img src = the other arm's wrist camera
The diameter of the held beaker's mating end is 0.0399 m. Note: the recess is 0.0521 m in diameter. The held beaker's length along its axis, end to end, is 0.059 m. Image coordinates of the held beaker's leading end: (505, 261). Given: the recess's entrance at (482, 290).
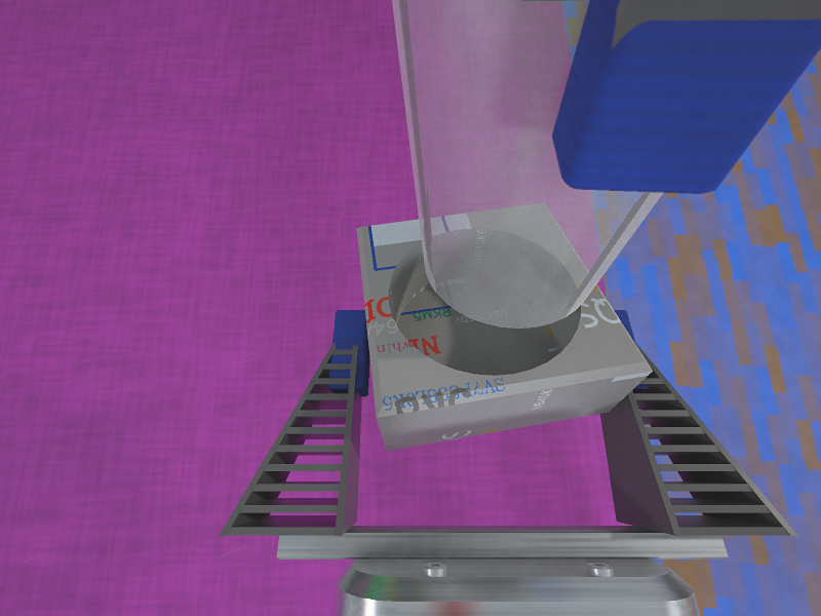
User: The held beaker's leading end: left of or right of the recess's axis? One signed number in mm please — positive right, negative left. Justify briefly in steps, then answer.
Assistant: Leading end at (505, 261), recess at (482, 290)
Gap along the axis ≈ 12.8 mm
Pushed straight in, it lands at (497, 294)
Its miss has a component of 16.0 px right
Scale that way ≈ 3.71 px/mm
Offset = 16.0 / 3.71 = 4.3 mm
So: 4.3
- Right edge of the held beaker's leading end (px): (591, 276)
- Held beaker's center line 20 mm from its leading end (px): (523, 189)
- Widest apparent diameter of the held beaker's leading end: 168 px
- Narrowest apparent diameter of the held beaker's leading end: 116 px
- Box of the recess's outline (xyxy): [388, 228, 580, 375]
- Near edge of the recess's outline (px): (462, 371)
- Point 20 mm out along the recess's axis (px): (492, 234)
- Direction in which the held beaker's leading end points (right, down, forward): [0.04, 0.61, 0.79]
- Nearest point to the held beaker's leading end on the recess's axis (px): (488, 256)
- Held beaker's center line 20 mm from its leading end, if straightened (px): (523, 190)
